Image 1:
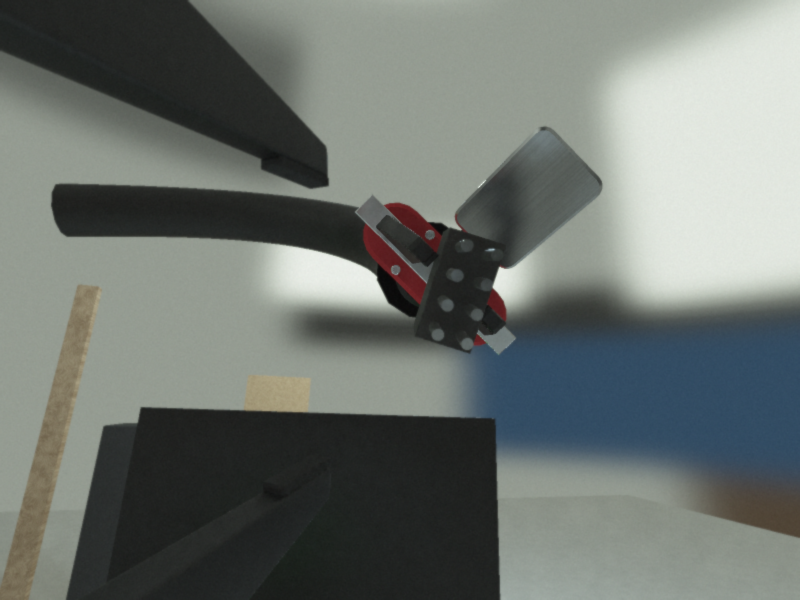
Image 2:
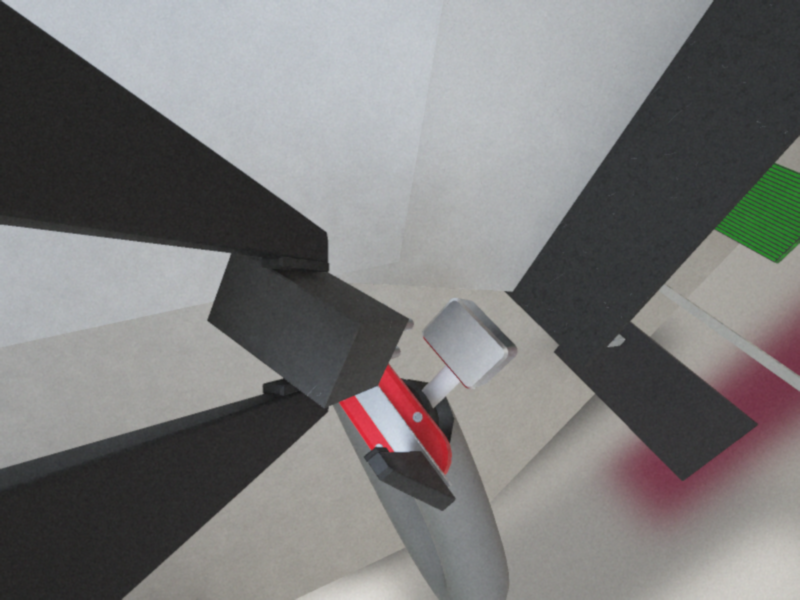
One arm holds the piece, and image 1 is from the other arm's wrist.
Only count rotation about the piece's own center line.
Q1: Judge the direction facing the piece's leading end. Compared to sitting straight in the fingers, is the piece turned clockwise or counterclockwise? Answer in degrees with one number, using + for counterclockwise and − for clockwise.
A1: 27
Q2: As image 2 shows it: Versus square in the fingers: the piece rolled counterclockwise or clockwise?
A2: Clockwise
